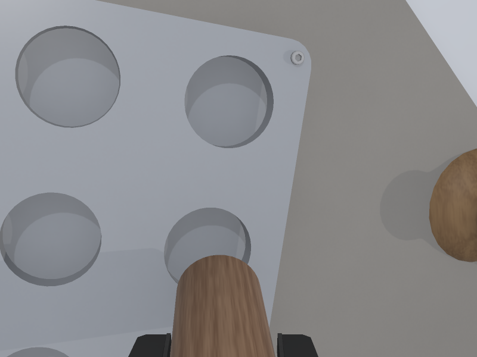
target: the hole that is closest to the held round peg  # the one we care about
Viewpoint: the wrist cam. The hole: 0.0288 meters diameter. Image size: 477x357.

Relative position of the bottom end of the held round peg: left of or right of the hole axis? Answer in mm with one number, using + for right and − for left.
1.5
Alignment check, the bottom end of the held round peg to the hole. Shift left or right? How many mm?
1.5 mm left
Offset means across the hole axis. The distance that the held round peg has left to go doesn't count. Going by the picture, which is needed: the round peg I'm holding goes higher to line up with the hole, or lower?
higher
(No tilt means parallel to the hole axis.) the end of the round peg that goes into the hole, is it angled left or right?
right
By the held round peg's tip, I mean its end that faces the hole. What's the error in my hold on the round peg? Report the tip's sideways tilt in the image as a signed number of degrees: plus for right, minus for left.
12°
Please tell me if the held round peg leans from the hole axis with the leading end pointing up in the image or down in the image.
Up
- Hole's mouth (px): [208, 251]
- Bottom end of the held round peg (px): [218, 293]
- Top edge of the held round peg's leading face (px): [218, 254]
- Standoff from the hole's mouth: 7.6 mm
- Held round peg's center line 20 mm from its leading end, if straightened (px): [235, 319]
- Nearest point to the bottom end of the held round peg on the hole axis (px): [213, 258]
